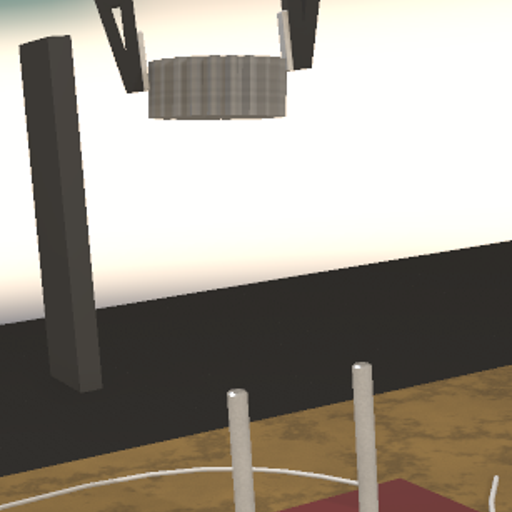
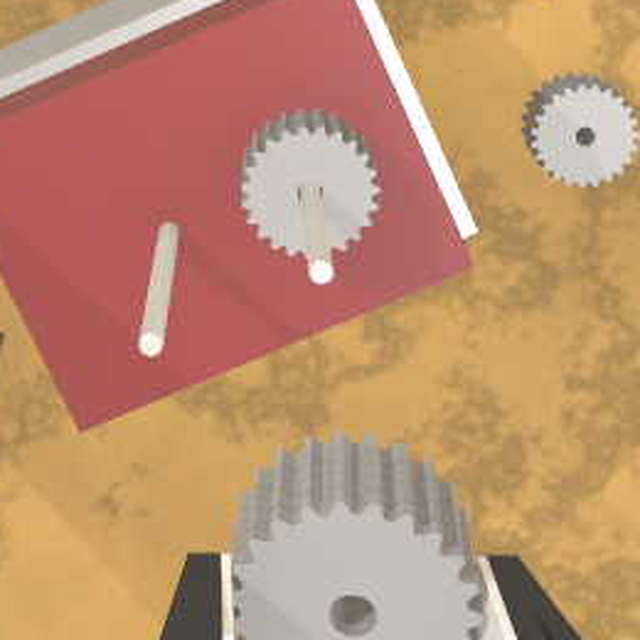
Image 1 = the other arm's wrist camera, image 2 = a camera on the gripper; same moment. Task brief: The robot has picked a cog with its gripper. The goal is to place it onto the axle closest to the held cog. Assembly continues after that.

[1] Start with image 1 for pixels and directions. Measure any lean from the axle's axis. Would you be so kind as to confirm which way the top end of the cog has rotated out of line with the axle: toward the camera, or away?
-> Away
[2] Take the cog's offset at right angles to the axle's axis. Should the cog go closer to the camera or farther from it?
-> Closer
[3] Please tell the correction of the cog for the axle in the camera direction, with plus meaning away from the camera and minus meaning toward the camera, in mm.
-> -4.8 mm
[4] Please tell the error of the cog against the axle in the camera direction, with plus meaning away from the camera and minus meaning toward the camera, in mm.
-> +4.8 mm
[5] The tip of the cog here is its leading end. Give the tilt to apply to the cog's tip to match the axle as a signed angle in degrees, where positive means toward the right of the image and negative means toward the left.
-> +4.4°
